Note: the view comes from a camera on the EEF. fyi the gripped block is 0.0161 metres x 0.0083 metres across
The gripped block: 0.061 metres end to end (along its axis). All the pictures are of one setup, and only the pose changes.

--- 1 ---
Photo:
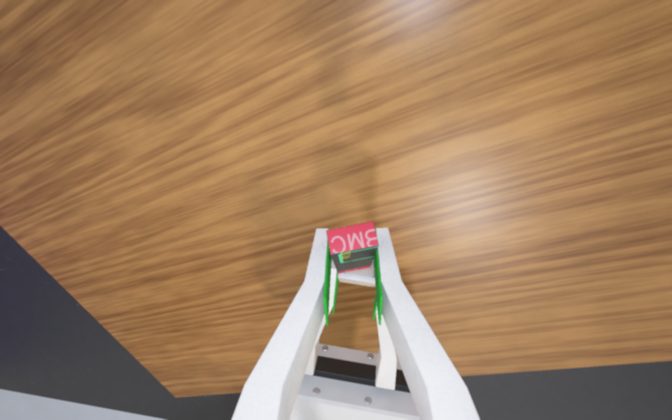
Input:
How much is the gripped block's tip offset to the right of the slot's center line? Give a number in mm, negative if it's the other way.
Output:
-4.3

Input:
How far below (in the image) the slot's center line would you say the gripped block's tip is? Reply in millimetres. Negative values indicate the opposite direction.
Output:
-0.1

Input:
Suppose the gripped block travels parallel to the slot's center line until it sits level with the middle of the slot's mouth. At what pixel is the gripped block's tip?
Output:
[352, 266]

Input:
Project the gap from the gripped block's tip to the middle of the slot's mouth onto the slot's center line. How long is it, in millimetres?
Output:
Can't tell exactly when looking along the axis: about 11 to 31 mm. A side view would help.

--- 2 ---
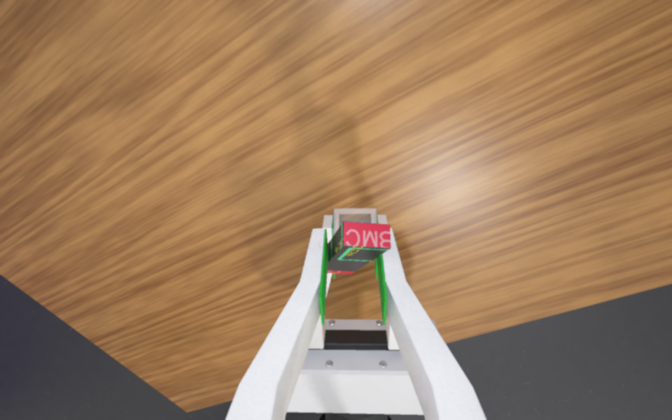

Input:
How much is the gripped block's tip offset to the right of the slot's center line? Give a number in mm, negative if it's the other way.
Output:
-10.2

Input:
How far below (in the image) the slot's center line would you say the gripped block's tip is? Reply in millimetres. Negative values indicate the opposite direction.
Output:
23.8

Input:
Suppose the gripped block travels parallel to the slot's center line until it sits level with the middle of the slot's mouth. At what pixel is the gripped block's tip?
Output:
[335, 267]

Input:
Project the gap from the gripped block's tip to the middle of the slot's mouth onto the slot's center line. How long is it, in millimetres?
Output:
Can't tell exactly when looking along the axis: about 0 to 19 mm. A side view would help.

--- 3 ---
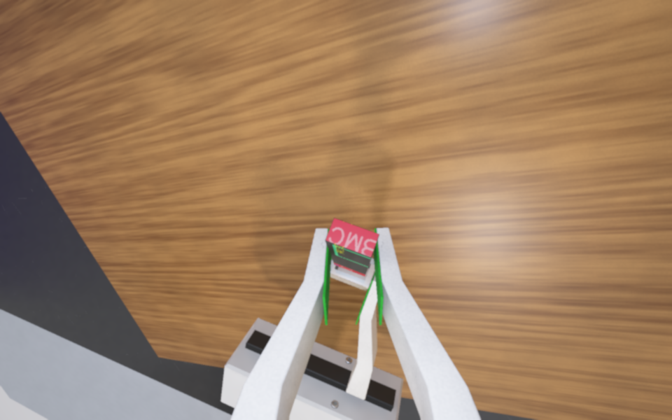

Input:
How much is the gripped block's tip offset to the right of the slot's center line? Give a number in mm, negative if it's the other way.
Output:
-0.1

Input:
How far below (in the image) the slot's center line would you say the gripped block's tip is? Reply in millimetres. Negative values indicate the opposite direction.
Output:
-0.2

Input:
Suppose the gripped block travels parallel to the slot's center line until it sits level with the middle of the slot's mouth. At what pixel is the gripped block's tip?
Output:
[352, 265]

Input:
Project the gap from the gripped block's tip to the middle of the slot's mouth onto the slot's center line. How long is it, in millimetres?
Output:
Can't tell exactly when looking along the axis: about 3 to 23 mm. A side view would help.

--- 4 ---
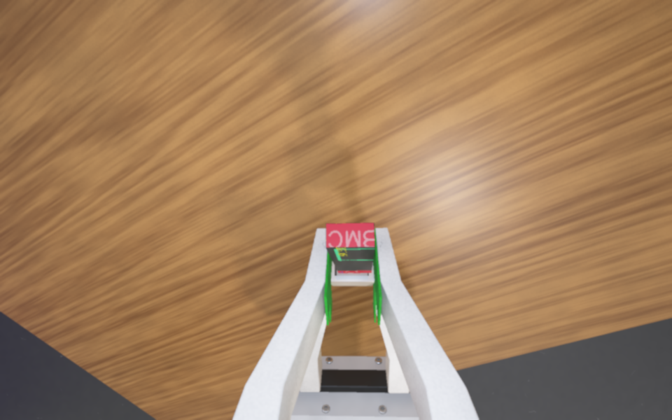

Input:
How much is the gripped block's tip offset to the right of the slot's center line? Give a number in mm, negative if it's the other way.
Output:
1.7

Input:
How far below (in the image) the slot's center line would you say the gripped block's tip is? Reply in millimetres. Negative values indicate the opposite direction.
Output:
-0.3

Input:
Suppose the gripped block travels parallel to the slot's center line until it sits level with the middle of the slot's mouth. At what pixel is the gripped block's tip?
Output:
[354, 265]

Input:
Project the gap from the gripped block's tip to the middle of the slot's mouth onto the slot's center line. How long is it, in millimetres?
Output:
Can't tell exactly when looking along the axis: about 0 to 14 mm. A side view would help.
